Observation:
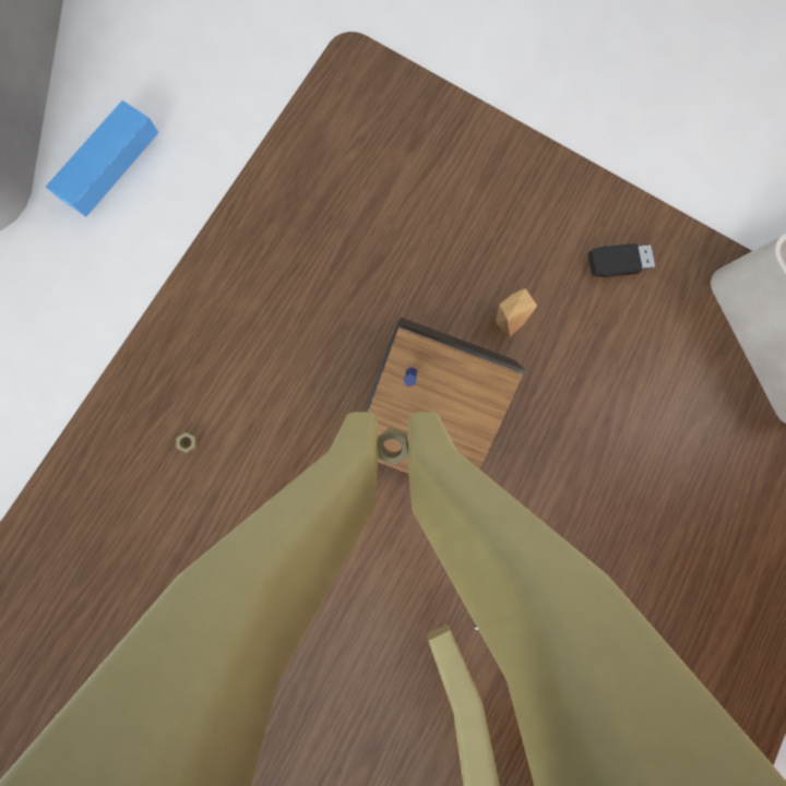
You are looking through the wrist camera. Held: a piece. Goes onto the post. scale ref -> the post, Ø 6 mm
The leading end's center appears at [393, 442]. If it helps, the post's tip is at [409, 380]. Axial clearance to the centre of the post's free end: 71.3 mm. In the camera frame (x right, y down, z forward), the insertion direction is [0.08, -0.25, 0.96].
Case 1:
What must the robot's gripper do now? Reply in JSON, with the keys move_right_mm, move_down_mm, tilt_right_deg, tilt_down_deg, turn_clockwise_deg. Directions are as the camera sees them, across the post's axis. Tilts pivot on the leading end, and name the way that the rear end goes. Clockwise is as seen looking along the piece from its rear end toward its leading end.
{"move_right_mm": 2.0, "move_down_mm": -3.9, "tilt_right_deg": 2, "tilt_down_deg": 0, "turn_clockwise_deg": 0}
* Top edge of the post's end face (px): [410, 374]
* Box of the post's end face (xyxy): [403, 374, 416, 386]
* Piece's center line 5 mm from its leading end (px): [391, 448]
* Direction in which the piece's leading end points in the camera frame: [0.11, -0.25, 0.96]
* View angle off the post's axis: 14 degrees
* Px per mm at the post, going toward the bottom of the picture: 2.1
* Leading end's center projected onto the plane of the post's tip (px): [405, 388]
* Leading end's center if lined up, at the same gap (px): [399, 431]
